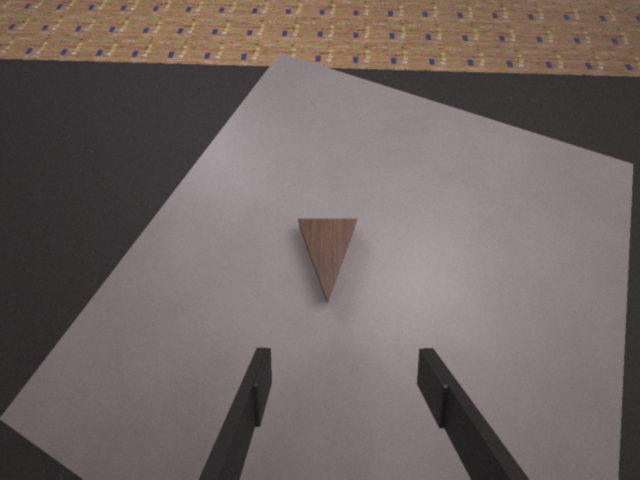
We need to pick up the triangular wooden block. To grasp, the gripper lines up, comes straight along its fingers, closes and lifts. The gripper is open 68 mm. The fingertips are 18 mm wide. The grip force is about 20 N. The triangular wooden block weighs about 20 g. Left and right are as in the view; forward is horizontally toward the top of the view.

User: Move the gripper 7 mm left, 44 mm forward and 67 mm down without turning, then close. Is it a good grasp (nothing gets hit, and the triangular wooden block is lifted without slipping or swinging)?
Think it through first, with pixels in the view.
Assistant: Open fingertips: [283, 291] and [370, 291]
Their height above the table: 9 mm
Way in: clear.
The fingers overlap it by 14 mm from their tips.
Width at the pads: 11 mm
Once gripped, the pads press on it about 20° from head-on.
Weight: about 20 g
Center of mass: [327, 247]
The pads can hold that.
Answer: Yes.
